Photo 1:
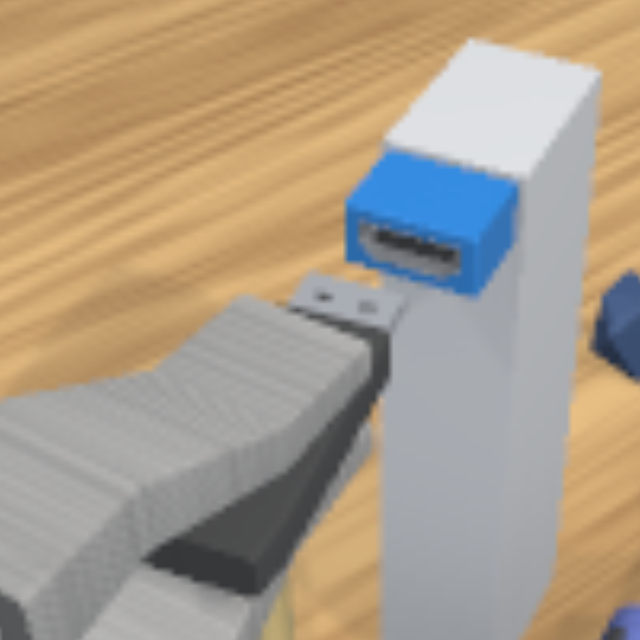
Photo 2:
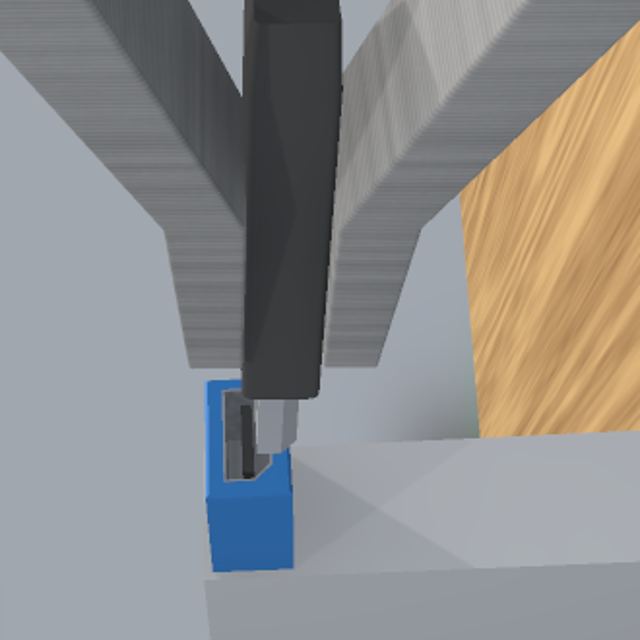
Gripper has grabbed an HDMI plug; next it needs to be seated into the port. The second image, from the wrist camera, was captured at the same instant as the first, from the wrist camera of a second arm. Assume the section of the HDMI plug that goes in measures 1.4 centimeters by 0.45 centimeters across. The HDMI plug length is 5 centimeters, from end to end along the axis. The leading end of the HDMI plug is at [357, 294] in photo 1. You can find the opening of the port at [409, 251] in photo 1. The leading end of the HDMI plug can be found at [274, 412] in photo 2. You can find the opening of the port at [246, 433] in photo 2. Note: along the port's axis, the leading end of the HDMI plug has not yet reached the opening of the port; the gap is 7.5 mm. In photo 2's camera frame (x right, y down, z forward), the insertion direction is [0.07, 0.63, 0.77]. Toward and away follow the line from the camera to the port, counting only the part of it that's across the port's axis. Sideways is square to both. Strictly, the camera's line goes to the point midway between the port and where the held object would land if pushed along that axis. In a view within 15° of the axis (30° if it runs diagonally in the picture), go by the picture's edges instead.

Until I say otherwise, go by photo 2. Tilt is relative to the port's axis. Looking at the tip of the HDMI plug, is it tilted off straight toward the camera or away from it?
Toward
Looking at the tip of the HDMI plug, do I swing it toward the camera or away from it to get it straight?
Away
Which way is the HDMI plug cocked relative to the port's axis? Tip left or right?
left
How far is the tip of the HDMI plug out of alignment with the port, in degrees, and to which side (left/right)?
3.3 degrees, left
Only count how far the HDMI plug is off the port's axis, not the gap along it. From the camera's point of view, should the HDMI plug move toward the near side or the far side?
Toward the far side.
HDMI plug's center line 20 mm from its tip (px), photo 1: [298, 393]
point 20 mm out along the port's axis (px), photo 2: [240, 307]
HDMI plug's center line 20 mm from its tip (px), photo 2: [281, 268]
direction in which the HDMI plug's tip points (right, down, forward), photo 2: [0.01, 0.68, 0.73]
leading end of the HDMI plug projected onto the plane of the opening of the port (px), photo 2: [275, 456]
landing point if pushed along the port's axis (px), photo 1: [381, 263]
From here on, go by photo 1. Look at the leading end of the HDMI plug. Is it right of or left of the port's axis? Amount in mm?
2 mm left
